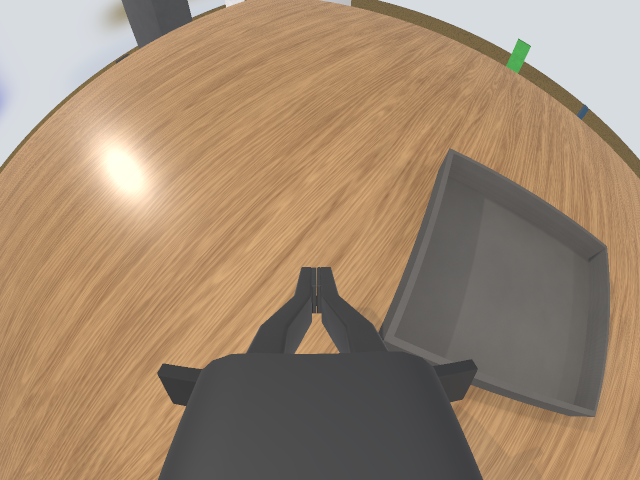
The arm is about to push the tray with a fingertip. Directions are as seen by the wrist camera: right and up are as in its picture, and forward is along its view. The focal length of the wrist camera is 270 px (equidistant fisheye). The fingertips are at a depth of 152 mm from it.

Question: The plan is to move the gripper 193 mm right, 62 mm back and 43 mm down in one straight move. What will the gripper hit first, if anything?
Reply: The tray

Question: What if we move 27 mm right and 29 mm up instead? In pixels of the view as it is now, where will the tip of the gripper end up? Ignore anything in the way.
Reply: (364, 229)

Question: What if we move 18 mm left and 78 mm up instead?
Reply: (286, 146)
